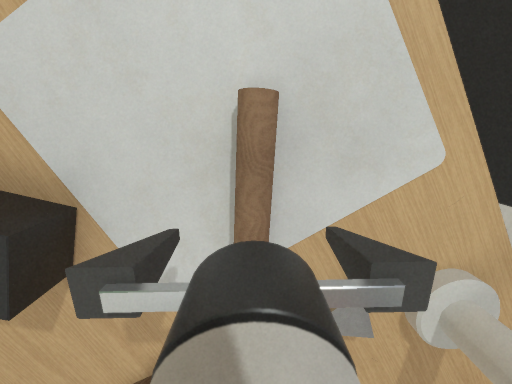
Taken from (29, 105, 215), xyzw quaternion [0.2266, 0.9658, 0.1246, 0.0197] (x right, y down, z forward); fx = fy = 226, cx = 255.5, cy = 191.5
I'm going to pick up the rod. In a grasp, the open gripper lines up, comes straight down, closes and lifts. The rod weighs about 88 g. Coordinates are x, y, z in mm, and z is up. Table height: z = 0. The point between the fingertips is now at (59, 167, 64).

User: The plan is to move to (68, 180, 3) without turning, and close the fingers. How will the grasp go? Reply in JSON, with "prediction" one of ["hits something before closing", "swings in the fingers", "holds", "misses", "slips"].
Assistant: {"prediction": "holds"}
